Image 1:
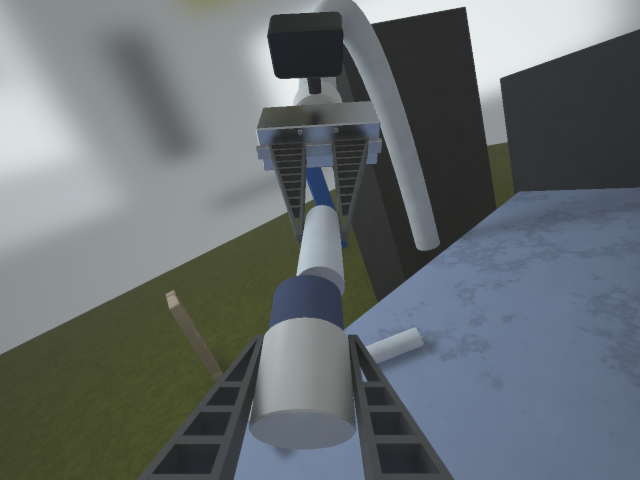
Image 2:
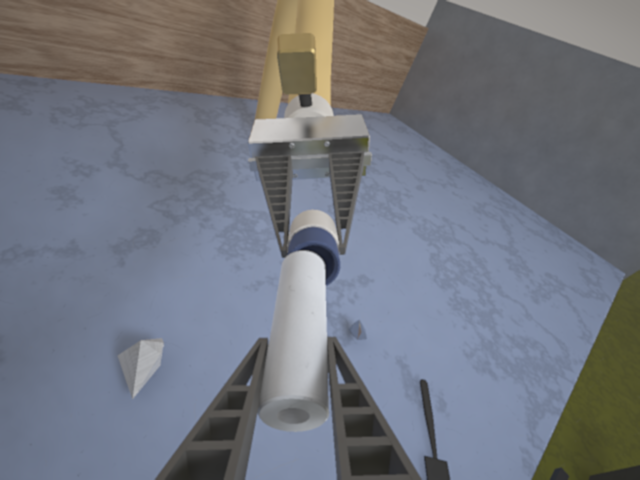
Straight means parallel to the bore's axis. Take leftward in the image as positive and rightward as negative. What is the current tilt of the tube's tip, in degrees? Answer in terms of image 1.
1.7°
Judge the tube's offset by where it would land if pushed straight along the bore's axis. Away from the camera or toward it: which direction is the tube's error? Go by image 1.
Toward the camera.
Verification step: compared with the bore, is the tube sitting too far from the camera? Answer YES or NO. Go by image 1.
NO
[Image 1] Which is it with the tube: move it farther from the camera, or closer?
Move it farther from the camera, 2 mm.
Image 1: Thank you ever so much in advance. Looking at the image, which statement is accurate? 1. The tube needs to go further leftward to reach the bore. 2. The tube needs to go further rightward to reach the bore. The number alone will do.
1
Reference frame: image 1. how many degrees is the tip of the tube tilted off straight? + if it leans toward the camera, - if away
+10.5°
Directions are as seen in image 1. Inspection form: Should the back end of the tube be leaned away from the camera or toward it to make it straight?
The back end should be leaned 10.5° toward the camera.
